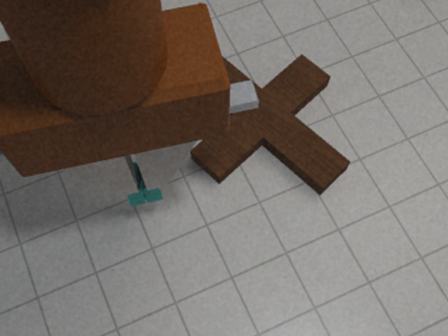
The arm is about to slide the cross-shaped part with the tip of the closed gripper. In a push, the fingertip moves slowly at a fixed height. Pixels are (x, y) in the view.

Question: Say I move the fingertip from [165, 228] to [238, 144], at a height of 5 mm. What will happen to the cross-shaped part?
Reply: It slides along with almost no turn.
